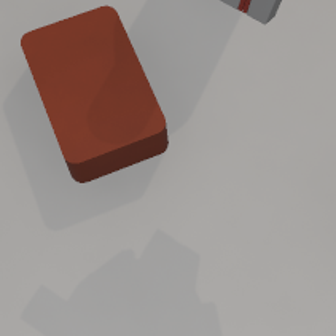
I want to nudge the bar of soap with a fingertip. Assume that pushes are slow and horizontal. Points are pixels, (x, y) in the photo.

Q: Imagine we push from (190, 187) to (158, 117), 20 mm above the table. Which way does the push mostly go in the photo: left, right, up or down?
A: up

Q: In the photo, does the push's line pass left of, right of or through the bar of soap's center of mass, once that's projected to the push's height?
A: Right of it

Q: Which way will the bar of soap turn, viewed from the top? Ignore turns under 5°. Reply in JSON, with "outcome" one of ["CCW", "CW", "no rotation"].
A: {"outcome": "CCW"}
